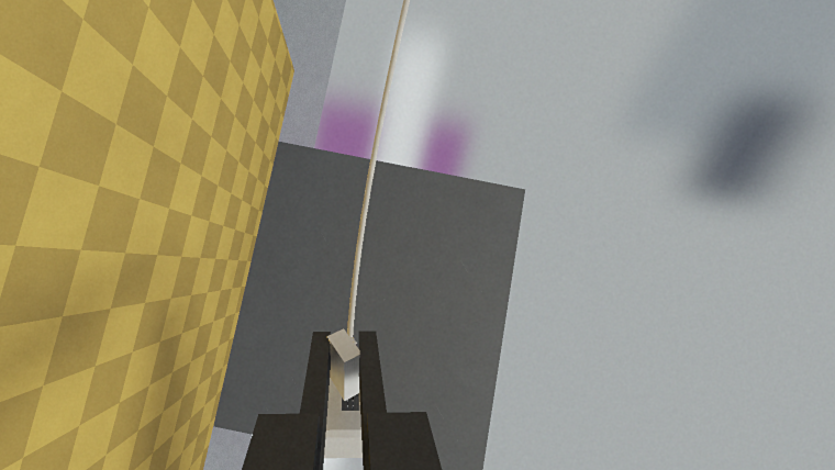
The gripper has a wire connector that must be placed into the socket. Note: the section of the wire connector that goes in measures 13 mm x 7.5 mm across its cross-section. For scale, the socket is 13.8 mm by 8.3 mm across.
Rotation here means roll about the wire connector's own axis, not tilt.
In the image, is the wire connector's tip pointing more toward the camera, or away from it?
away
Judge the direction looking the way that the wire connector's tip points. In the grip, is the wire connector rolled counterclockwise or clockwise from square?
counterclockwise
